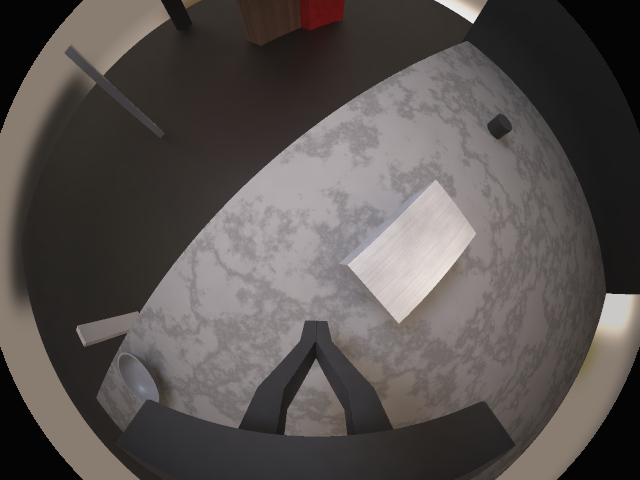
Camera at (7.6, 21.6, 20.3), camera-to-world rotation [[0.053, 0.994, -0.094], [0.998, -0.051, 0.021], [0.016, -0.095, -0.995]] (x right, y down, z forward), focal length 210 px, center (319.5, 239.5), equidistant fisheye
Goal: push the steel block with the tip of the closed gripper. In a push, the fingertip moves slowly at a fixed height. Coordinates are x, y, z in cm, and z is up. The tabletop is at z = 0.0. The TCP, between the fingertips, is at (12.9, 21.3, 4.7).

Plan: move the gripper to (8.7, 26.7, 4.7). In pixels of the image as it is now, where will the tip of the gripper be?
(382, 270)

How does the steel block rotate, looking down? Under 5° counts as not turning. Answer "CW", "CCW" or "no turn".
no turn

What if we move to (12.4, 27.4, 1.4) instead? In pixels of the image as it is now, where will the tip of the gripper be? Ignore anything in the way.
(380, 306)

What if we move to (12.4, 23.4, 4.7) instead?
(342, 320)
